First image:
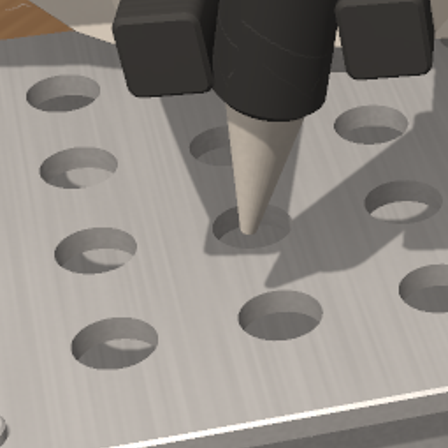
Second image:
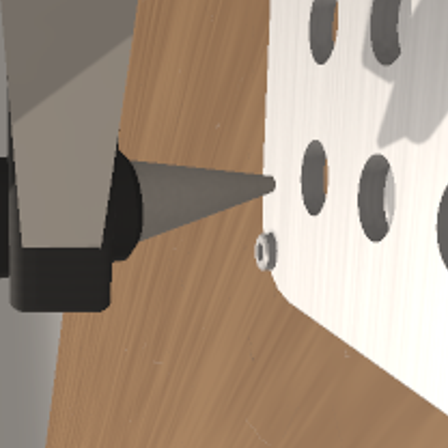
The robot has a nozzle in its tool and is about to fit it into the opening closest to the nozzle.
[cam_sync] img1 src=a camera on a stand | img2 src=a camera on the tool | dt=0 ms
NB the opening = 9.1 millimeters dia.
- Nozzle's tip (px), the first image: (248, 229)
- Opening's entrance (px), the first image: (280, 315)
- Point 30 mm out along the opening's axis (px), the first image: (252, 68)
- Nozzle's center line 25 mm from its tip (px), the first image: (278, 19)
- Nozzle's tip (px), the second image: (271, 184)
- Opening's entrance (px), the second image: (375, 198)
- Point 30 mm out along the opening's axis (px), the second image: (87, 207)
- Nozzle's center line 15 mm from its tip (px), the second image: (137, 200)
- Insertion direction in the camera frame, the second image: [1.00, -0.04, 0.08]
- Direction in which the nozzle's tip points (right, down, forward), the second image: [0.95, -0.15, 0.26]
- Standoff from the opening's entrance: 10.4 mm
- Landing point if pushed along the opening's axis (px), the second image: (368, 180)
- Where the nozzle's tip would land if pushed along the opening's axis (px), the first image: (258, 310)

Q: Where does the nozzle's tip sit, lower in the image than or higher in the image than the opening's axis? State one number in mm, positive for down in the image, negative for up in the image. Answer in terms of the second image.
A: -1.8

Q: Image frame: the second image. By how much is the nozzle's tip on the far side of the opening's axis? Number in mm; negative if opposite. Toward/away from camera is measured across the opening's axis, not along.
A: +1.9

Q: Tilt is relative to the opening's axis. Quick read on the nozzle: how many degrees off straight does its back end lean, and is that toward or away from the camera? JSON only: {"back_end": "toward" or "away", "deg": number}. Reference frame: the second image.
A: {"back_end": "toward", "deg": 11}

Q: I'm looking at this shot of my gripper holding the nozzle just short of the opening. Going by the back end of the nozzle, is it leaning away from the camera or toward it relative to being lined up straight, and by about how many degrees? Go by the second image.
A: Toward the camera, 11°

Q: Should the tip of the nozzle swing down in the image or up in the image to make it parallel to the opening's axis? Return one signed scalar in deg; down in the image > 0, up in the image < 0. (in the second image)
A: +5

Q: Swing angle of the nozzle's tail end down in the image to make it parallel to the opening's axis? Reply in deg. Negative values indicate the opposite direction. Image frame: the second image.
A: -5

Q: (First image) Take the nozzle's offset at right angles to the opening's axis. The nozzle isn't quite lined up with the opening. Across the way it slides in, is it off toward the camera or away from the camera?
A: away

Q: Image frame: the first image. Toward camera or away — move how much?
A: 1.3 mm toward the camera.
